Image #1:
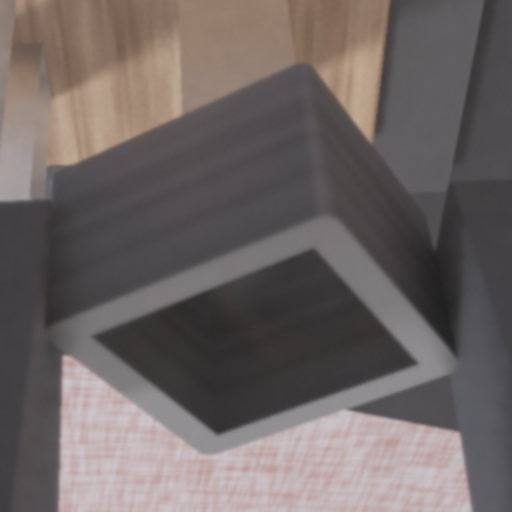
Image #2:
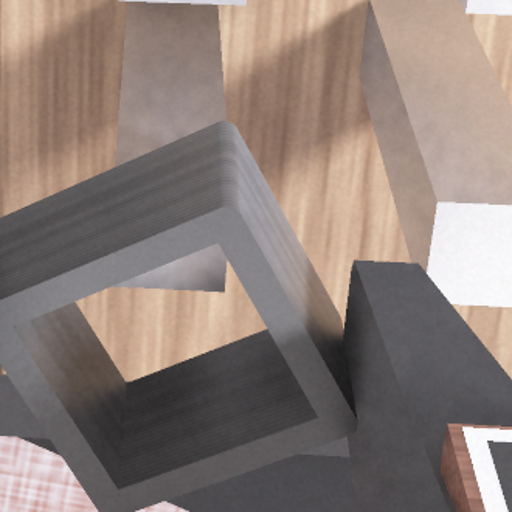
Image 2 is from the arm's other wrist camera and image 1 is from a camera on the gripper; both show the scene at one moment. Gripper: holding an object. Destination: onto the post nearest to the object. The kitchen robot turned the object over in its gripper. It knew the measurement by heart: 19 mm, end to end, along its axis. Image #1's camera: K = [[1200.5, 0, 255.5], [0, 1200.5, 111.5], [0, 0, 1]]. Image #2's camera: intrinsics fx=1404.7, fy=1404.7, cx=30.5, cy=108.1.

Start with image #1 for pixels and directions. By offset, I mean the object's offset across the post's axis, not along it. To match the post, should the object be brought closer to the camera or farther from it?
Farther
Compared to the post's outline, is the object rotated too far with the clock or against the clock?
against
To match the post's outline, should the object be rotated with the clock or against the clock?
with
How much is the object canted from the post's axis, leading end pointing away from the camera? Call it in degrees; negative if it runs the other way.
0
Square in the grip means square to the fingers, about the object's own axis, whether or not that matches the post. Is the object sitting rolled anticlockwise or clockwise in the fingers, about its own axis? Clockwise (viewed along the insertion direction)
anticlockwise
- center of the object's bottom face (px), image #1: (245, 198)
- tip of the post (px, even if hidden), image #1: (246, 218)
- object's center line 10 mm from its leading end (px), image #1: (253, 276)
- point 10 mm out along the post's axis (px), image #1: (252, 295)
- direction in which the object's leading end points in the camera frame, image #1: [-0.08, -0.72, 0.69]
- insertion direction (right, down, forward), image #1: [-0.07, -0.72, 0.69]
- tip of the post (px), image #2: (169, 240)
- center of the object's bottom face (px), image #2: (169, 273)
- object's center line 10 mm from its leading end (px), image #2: (167, 323)
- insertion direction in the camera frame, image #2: [0.09, -0.44, 0.89]
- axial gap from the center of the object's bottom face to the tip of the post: 0 mm
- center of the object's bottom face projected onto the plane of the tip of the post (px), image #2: (169, 270)
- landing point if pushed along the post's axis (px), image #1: (245, 194)
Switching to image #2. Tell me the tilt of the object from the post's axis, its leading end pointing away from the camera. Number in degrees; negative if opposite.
0
